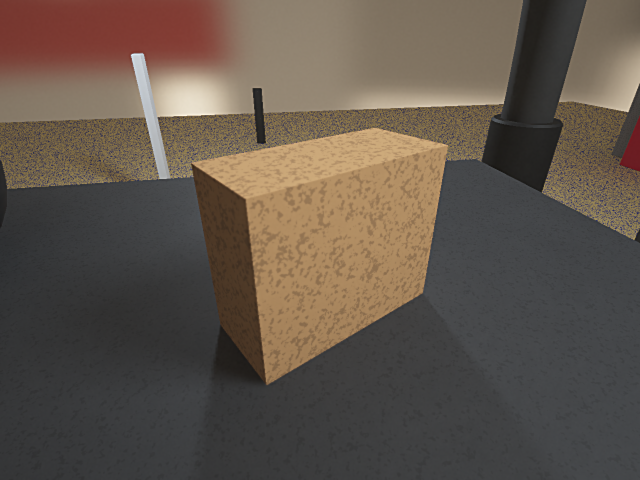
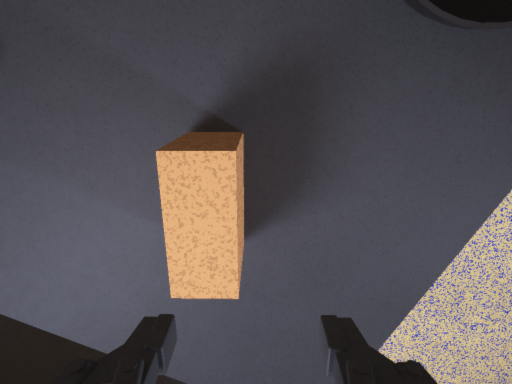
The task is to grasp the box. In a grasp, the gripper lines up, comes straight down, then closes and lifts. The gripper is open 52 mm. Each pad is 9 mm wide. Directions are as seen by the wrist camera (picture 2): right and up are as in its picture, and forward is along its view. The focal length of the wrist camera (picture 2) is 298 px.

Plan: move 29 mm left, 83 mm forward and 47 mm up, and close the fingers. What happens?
It's held firmly, and lifts cleanly.

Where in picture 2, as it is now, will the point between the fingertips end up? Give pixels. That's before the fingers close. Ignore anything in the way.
(205, 196)
